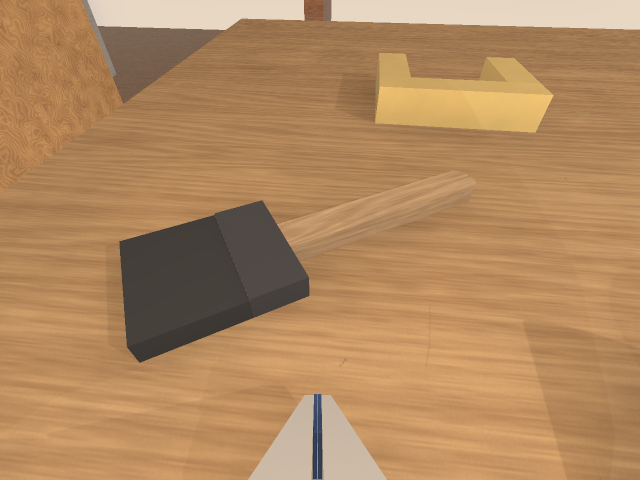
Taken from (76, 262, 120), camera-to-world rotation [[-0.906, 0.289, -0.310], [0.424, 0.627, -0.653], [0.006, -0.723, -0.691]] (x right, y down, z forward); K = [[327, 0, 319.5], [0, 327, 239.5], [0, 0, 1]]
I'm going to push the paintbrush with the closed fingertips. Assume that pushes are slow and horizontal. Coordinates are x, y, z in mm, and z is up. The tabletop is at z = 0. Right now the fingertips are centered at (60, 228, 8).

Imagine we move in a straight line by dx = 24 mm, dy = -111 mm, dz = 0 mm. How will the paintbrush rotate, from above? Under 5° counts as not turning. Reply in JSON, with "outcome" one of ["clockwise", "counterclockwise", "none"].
{"outcome": "clockwise"}
